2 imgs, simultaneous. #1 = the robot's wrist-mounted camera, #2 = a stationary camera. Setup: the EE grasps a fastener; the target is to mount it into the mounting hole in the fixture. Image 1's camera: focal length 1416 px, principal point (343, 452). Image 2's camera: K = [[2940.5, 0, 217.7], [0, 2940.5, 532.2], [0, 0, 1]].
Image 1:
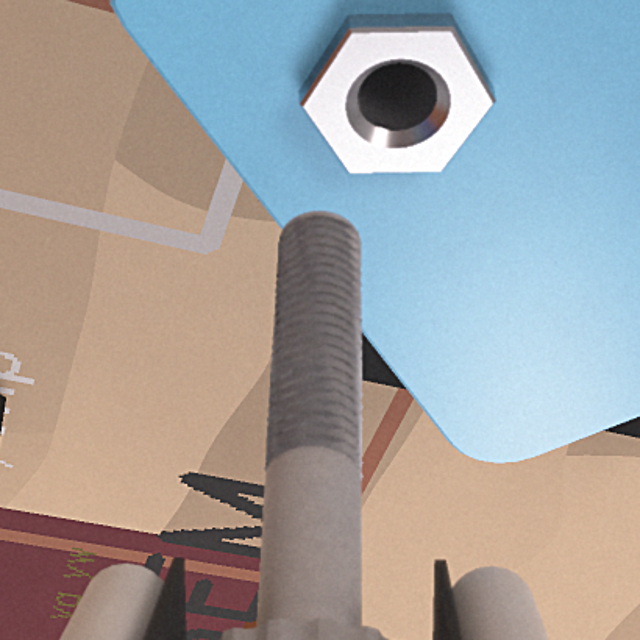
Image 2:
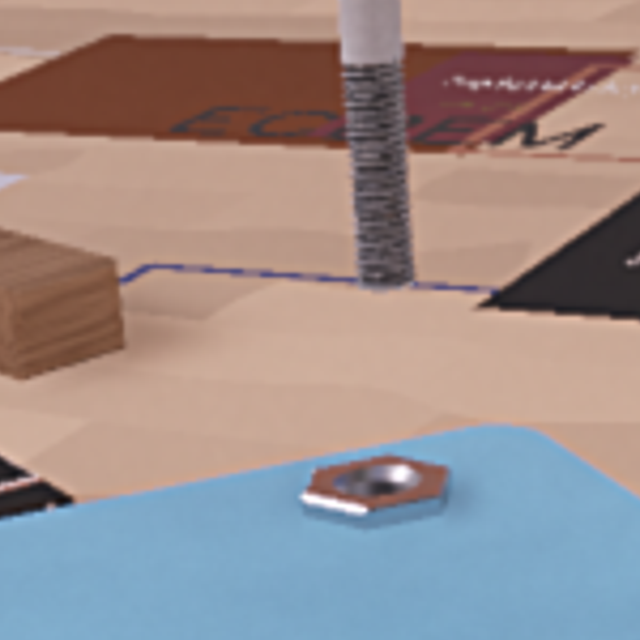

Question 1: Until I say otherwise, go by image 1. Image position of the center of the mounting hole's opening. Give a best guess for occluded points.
(398, 105)
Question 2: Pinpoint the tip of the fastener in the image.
(319, 241)
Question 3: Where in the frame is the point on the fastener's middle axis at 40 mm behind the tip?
(310, 586)
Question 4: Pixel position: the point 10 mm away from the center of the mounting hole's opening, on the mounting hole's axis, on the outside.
(404, 163)
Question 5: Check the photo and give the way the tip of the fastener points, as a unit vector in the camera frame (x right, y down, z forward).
[0.01, -0.75, 0.66]
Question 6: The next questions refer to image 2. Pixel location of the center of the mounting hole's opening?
(376, 480)
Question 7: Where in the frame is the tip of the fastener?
(385, 284)
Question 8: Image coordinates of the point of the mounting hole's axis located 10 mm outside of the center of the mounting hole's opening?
(371, 407)
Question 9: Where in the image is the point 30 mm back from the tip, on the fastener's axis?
(372, 53)
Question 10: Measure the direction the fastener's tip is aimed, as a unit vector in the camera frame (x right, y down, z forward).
[0.08, 0.95, 0.31]
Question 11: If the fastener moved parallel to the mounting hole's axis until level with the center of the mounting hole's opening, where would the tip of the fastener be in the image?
(397, 456)
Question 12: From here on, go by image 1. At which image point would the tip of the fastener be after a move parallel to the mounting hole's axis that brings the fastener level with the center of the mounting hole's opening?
(312, 94)
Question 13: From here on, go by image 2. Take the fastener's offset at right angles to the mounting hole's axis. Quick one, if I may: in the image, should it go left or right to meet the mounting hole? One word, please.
left
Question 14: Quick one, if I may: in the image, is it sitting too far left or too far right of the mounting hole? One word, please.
right
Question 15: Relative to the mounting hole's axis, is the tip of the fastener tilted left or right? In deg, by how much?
0°
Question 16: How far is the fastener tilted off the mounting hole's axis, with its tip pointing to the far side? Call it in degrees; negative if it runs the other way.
-3
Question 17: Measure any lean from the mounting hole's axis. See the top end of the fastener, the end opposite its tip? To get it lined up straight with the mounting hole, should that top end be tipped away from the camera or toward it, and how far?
Toward the camera, 3 degrees.
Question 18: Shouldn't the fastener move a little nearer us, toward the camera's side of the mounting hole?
Yes
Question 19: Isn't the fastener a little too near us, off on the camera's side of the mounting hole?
No
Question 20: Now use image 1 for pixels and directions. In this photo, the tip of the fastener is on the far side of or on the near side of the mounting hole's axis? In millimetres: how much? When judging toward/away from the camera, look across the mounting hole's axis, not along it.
Near side, 2.2 mm
